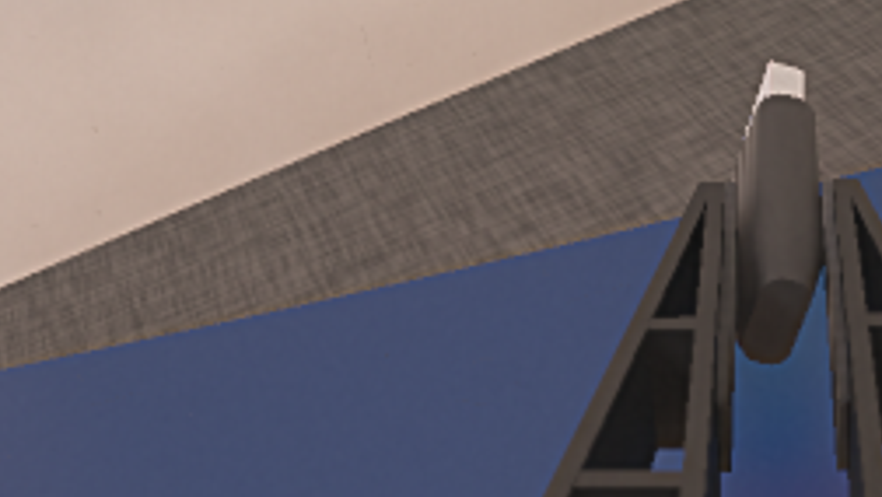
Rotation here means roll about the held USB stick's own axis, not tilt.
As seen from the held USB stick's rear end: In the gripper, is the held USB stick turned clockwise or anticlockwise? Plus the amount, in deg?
Clockwise, 18 deg
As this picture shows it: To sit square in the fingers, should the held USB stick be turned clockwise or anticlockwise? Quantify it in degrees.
Anticlockwise, 18 deg
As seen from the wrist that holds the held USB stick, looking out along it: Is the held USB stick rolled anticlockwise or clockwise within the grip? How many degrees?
Clockwise, 18 deg
